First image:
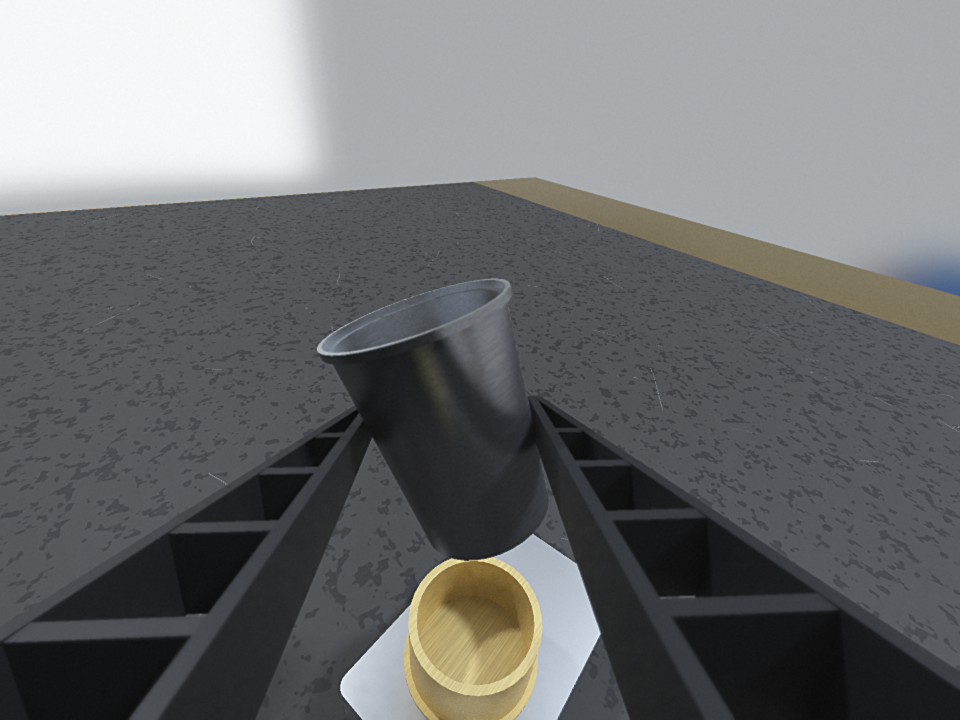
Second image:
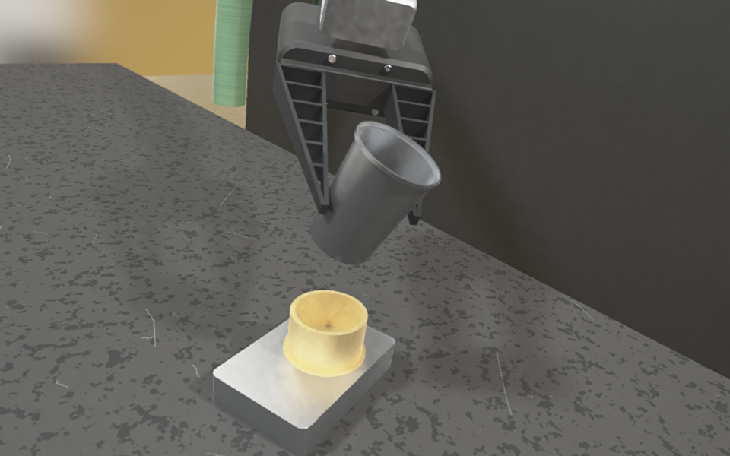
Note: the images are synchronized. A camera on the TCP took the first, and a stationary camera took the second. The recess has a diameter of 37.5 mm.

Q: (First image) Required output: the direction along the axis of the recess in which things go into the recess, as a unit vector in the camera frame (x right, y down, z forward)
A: [-0.07, 0.84, 0.54]
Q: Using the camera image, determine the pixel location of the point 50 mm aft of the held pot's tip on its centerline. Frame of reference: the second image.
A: (392, 164)
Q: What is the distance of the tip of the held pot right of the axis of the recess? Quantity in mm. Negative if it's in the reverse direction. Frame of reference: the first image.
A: -1
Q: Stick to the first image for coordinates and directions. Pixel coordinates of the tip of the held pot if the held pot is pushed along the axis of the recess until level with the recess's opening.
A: (475, 601)
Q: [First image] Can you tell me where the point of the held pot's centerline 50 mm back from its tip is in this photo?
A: (424, 339)
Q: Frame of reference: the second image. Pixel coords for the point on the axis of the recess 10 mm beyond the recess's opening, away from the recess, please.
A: (331, 295)
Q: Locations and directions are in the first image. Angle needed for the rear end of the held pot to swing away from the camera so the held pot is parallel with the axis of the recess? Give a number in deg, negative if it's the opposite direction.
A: -10
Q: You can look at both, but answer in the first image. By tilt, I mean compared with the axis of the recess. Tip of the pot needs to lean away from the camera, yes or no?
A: Yes
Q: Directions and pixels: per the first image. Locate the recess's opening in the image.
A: (475, 615)
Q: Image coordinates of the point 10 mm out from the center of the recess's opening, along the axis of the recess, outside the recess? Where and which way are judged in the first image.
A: (478, 599)
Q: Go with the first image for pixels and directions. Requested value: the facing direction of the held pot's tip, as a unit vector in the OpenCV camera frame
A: [0.29, 0.90, 0.33]
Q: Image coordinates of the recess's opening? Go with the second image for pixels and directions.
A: (329, 311)
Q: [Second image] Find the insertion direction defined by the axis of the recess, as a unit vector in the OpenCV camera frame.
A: [-0.13, 0.90, 0.43]
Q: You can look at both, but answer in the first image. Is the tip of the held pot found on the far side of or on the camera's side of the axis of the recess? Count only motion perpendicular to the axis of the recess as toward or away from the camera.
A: far side
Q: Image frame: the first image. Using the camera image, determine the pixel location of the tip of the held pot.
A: (486, 509)
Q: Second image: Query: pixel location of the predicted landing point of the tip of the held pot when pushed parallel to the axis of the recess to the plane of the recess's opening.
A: (330, 316)
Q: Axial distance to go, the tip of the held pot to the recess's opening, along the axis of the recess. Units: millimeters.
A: 47 mm
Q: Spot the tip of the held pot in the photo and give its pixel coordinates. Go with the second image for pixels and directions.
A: (340, 239)
